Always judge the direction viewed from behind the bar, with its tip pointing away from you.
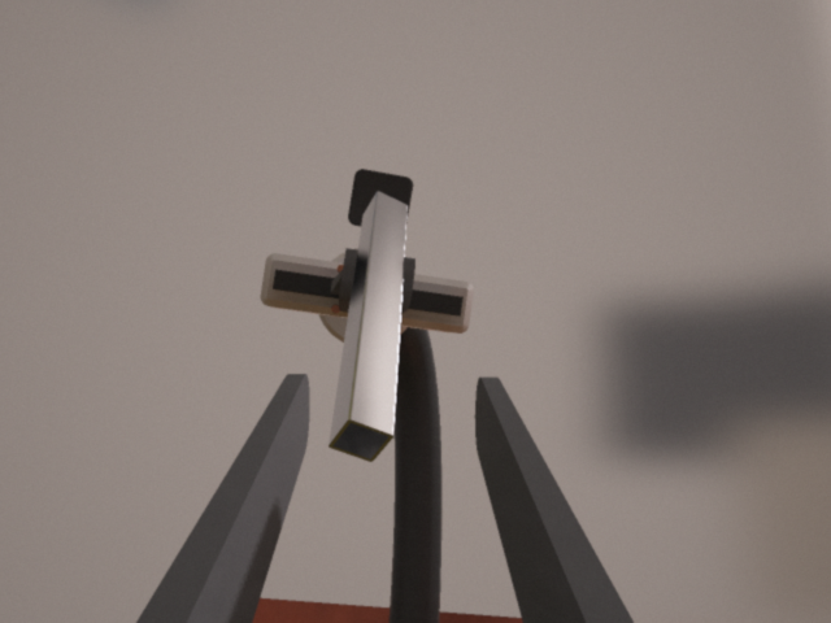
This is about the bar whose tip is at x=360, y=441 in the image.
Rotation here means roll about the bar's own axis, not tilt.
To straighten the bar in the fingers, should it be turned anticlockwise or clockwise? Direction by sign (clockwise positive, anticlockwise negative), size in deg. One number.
19
